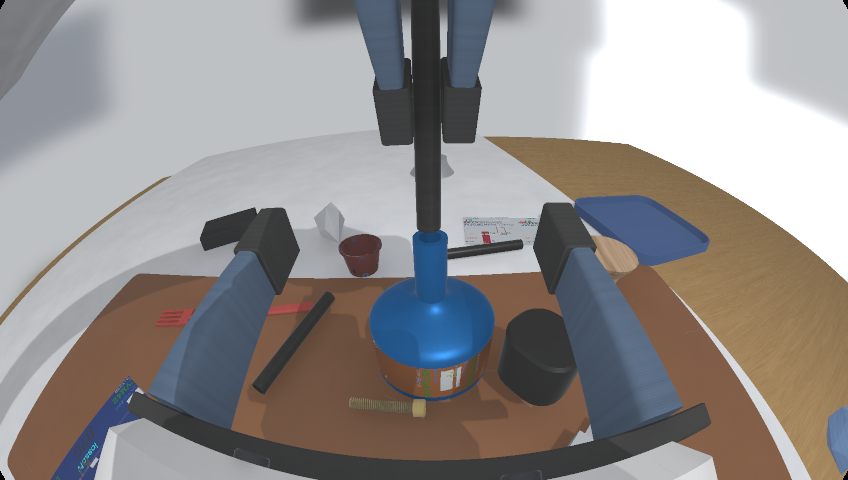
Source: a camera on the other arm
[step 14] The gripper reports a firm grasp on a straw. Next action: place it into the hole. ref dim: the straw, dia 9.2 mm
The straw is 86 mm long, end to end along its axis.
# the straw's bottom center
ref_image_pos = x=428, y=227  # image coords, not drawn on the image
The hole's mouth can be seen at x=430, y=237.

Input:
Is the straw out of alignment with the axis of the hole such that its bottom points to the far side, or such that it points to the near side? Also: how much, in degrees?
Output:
0°

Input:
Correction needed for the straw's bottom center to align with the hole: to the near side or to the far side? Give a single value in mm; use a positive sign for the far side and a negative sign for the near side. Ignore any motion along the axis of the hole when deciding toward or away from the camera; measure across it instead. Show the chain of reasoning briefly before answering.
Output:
Bottom at x=428, y=227, hole at x=430, y=237
Gap along the axis ≈ 9.2 mm
Pushed straight in, it lands at x=429, y=247
Its miss has a component of 10.8 px to the near side
Scale that way ≈ 1.25 px/mm
Offset = 10.8 / 1.25 = 8.6 mm
Answer: 8.6

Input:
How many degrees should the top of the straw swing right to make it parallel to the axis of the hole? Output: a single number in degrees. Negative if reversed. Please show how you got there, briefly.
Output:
Bottom at x=428, y=227
50 mm back along its center line: x=426, y=91
If it were straight, that would be at x=424, y=91
The difference has a component of 1.9 px right
At about 3.08 px/mm, that's 1.9 / 3.08 = 0.6 mm
Its top leans asin(0.6 / 50) = 1° that way, so its bottom points left
Answer: -1

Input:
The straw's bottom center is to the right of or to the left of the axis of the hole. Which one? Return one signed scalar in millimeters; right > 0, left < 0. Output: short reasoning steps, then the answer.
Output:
Bottom at x=428, y=227, hole at x=430, y=237
Gap along the axis ≈ 9.2 mm
Pushed straight in, it lands at x=429, y=247
Its miss has a component of 1.0 px left
Scale that way ≈ 2.44 px/mm
Offset = 1.0 / 2.44 = 0.4 mm
Answer: -0.4
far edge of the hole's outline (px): x=429, y=231
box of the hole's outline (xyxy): [418, 231, 441, 243]
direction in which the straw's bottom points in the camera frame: [0.02, 0.86, 0.50]
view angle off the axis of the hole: 60°
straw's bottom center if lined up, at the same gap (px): x=429, y=217
